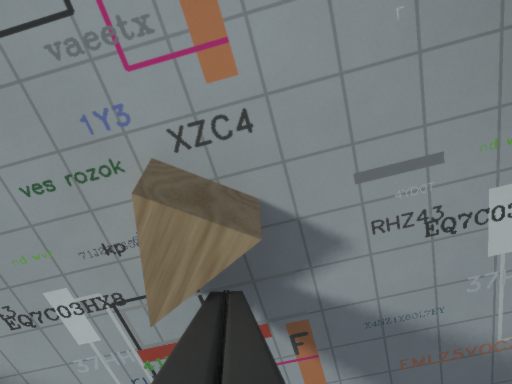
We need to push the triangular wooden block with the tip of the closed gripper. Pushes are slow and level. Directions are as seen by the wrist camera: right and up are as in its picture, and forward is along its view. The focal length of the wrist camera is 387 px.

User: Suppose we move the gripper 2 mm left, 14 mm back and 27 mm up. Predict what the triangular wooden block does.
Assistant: It slides, and turns counterclockwise by about 15° (seen from above).

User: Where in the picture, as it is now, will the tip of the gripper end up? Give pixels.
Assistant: (219, 237)

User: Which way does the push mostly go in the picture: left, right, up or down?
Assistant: up

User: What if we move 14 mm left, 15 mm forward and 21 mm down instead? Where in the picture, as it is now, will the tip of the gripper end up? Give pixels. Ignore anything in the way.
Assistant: (194, 352)

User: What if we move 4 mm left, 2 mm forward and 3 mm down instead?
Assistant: (217, 315)
